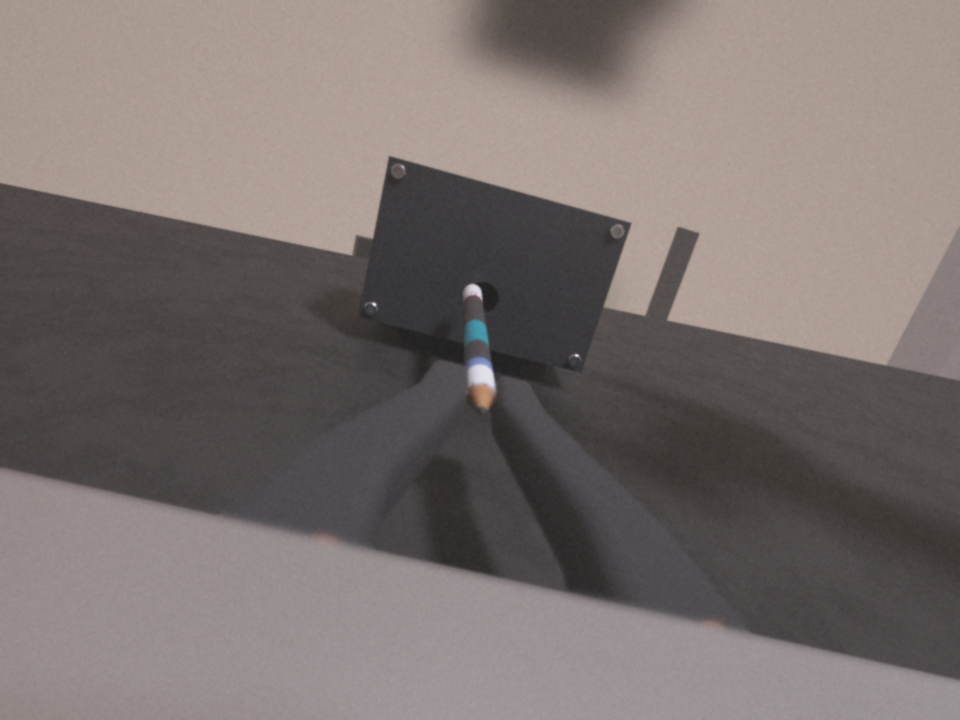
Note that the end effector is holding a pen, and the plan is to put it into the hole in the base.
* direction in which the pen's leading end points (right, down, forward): [-0.03, -0.38, 0.93]
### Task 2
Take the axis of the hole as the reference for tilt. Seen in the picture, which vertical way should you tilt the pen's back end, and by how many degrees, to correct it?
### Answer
Up, 5°
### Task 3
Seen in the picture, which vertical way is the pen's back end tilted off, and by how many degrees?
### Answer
Down, 5°
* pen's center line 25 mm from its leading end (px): (473, 308)
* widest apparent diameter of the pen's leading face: 13 px
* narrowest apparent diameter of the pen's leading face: 13 px
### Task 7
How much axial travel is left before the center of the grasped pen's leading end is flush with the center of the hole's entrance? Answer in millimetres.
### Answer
Unclear when looking along the axis: roughly 6 to 31 mm. A look from the side would settle it.
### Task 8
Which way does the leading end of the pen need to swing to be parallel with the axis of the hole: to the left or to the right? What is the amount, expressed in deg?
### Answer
right, 2°
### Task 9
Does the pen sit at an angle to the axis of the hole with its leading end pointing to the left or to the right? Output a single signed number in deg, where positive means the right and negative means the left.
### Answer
-2
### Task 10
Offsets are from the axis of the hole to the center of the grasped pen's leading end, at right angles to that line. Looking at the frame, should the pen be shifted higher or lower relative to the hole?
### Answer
Lower
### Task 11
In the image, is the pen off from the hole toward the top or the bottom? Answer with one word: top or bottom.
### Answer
top
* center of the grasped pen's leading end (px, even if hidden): (472, 292)
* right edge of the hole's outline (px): (498, 298)
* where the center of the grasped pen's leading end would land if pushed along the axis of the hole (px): (472, 289)
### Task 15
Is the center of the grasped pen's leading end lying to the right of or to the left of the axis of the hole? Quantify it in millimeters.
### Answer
left, 5 mm
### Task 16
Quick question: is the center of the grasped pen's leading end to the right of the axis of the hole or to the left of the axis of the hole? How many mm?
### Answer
left, 5 mm
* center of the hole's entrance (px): (482, 298)
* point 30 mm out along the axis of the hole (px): (482, 311)
